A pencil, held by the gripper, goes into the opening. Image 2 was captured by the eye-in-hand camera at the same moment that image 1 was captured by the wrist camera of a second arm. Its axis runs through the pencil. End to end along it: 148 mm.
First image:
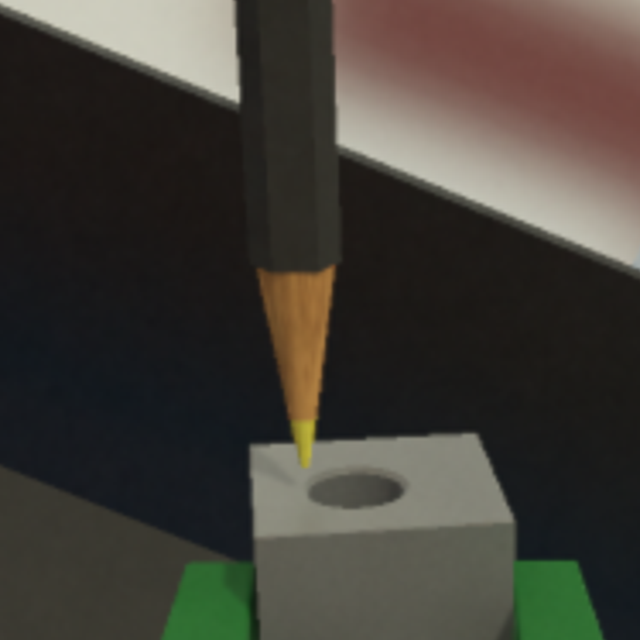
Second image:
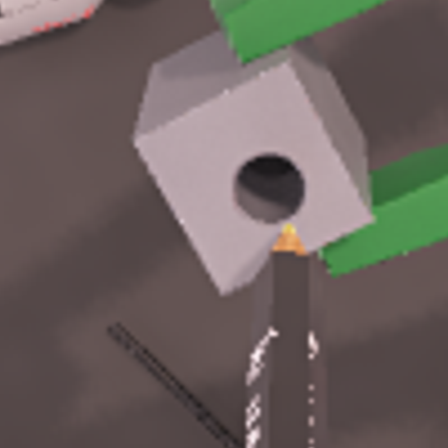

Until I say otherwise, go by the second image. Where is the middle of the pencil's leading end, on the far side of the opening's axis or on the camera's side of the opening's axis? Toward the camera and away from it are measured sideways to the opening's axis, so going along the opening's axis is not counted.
Far side
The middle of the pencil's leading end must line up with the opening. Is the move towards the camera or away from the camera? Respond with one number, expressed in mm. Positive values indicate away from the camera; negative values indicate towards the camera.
-4.6
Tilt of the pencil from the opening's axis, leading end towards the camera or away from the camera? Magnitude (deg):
0°
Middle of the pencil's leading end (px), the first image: [305, 465]
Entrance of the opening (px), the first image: [355, 486]
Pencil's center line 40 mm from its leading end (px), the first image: [287, 87]
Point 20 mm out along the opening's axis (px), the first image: [350, 311]
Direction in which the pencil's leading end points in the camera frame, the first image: [-0.01, 0.91, 0.41]
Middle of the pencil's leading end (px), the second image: [289, 227]
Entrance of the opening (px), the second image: [269, 190]
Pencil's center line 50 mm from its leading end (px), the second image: [288, 355]
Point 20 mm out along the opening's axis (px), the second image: [268, 234]
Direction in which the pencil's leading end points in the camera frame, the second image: [-0.05, -0.44, 0.90]
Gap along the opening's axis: 3.0 mm
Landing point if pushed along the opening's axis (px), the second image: [289, 221]
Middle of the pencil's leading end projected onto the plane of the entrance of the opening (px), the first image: [306, 491]
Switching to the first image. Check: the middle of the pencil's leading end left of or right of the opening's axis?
Left
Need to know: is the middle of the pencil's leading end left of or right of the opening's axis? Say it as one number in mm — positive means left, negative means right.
5.4
